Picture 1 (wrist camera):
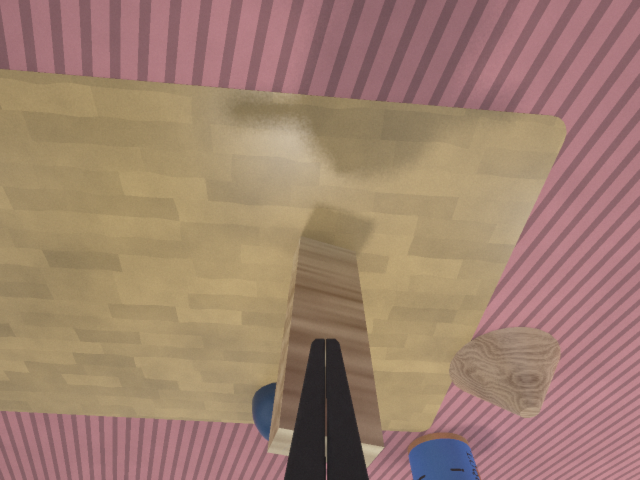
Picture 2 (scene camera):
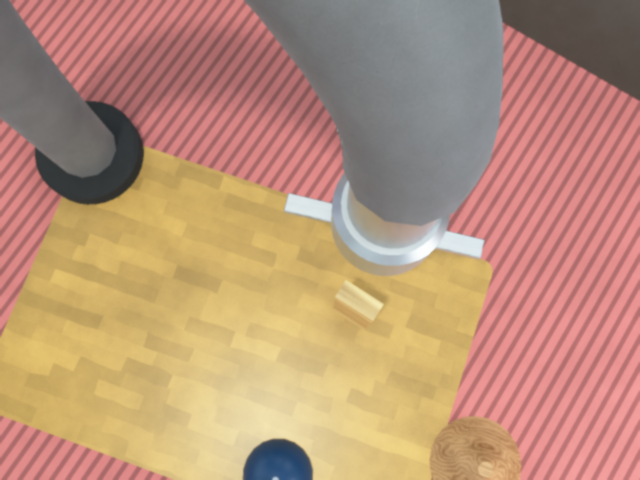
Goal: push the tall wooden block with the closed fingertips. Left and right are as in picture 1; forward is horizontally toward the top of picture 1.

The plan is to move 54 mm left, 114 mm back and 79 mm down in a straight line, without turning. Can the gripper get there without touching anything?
No.
